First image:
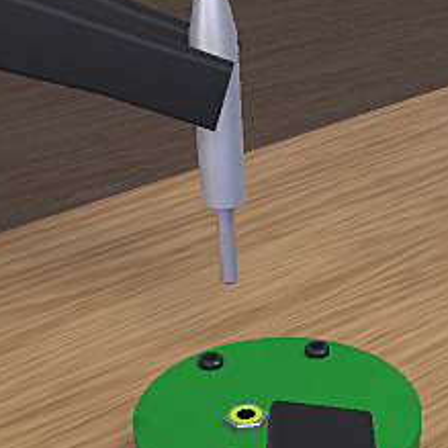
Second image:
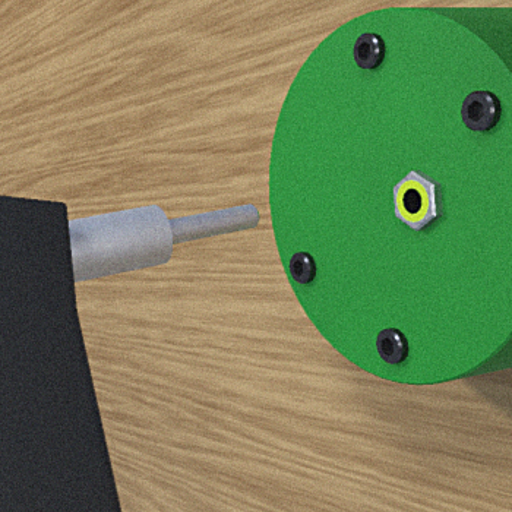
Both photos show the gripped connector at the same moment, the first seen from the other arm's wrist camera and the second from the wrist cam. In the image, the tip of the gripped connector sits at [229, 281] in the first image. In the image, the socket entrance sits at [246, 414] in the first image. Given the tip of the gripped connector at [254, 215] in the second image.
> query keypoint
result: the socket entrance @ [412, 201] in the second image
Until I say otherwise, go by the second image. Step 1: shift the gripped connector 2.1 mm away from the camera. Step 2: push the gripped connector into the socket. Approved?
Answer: Not yet. Swing the gripped connector's tail end 4.4° up in the image and 4.5° towards the camera, pivoting on its tip. Then make that move, and push it straight in.
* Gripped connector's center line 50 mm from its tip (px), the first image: [213, 42]
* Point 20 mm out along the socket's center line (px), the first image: [240, 343]
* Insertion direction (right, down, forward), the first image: [0.01, 0.79, 0.61]
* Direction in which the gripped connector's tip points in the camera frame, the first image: [0.01, 0.85, 0.52]
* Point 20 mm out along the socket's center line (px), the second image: [326, 210]
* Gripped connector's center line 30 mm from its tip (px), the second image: [89, 248]
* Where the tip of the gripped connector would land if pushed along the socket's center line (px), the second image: [420, 197]
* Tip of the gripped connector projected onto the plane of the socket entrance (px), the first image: [240, 418]
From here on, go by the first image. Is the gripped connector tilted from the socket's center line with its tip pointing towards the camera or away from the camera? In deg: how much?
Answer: Towards, 6.2°
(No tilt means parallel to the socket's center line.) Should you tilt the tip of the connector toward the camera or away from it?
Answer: away
